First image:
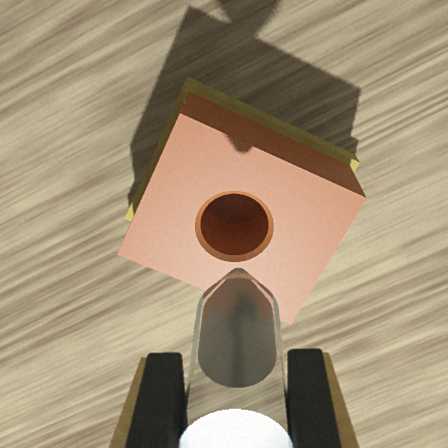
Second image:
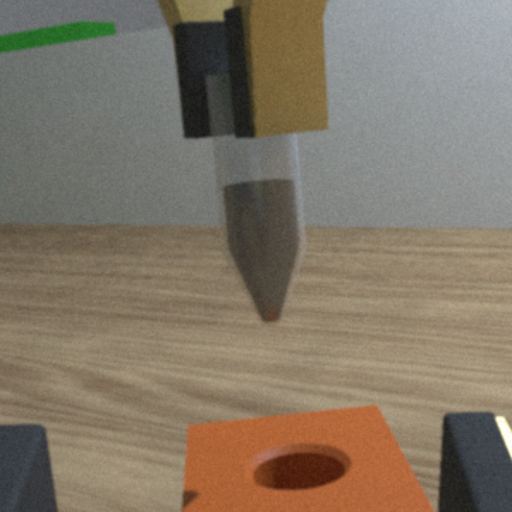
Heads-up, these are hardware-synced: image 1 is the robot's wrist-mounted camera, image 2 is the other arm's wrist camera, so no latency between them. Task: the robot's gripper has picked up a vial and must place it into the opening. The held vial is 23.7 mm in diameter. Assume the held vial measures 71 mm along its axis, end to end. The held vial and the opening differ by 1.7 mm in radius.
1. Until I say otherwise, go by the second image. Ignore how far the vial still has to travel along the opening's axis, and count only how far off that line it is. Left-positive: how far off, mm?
4 mm

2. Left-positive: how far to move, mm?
-4 mm
